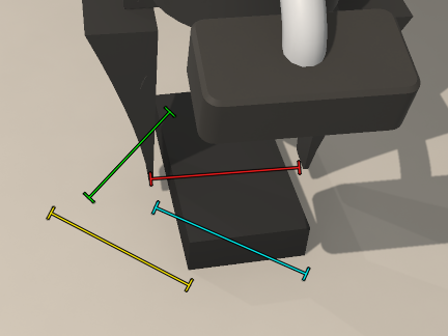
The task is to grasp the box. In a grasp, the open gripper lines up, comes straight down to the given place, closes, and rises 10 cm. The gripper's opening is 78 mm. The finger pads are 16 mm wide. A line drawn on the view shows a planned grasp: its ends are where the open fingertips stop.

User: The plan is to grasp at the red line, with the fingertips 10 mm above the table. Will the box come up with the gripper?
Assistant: Yes
